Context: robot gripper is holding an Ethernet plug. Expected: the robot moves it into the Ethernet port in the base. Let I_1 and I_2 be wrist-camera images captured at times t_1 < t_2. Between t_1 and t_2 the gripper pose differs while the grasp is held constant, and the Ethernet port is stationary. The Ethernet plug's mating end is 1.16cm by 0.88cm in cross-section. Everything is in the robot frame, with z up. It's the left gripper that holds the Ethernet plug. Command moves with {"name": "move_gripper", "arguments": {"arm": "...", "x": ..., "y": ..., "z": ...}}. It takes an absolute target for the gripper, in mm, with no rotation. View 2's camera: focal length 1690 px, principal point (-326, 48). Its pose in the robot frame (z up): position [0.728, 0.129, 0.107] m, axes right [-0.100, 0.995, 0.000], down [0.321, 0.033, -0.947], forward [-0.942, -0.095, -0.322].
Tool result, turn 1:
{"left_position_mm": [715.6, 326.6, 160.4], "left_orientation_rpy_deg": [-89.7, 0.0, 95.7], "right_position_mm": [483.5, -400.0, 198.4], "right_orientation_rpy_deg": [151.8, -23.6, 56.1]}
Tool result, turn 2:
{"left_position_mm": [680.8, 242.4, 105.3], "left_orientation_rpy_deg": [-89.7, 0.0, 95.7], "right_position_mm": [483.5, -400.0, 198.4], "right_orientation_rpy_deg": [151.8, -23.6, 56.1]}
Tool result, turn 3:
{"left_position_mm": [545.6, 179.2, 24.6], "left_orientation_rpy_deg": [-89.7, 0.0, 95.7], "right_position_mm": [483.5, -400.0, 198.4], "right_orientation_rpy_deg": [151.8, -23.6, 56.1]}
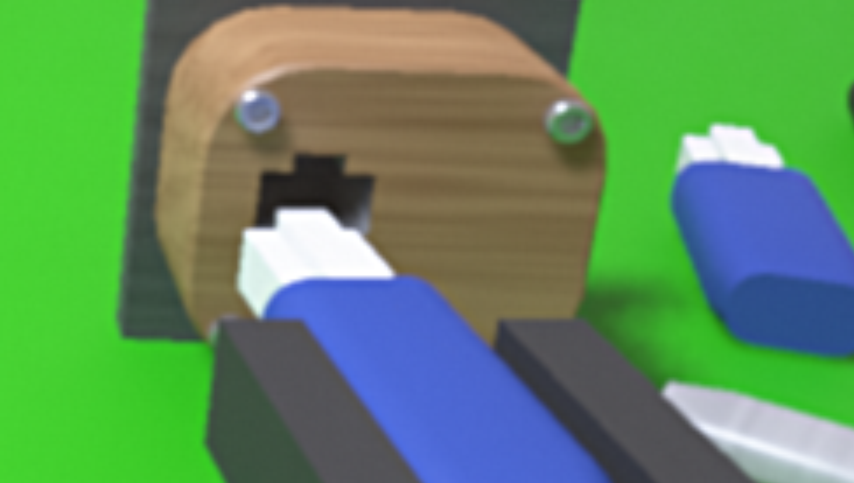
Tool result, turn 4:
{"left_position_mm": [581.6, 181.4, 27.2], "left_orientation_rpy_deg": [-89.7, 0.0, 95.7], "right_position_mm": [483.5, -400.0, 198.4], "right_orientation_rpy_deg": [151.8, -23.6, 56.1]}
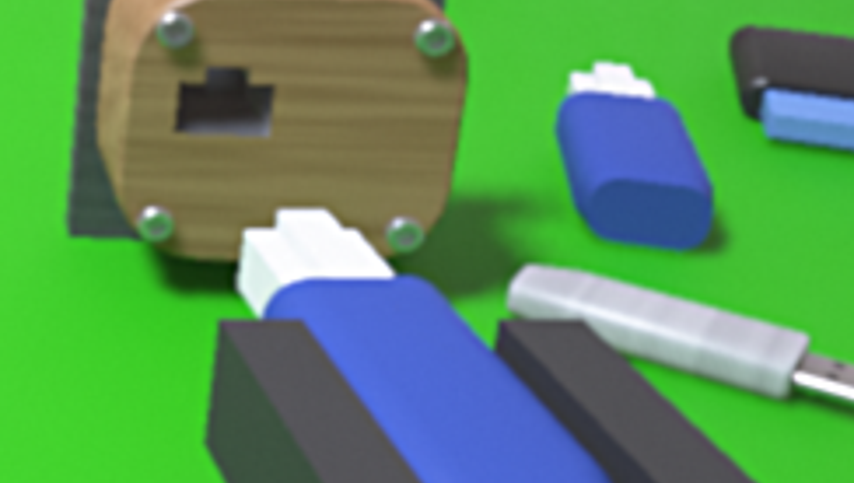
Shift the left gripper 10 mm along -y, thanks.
{"name": "move_gripper", "arguments": {"arm": "left", "x": 581.6, "y": 171.4, "z": 27.2}}
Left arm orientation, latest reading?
[-89.7, 0.0, 95.7]
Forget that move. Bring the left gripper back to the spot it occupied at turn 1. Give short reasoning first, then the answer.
Now at [581.6, 181.4, 27.2]
Move by [134.0, 145.2, 133.2]
x: 581.6 + 134.0 = 715.6
y: 181.4 + 145.2 = 326.6
z: 27.2 + 133.2 = 160.4
Final answer: {"name": "move_gripper", "arguments": {"arm": "left", "x": 715.6, "y": 326.6, "z": 160.4}}
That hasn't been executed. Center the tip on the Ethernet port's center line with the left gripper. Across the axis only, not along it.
{"name": "move_gripper", "arguments": {"arm": "left", "x": 581.6, "y": 182.4, "z": 28.1}}
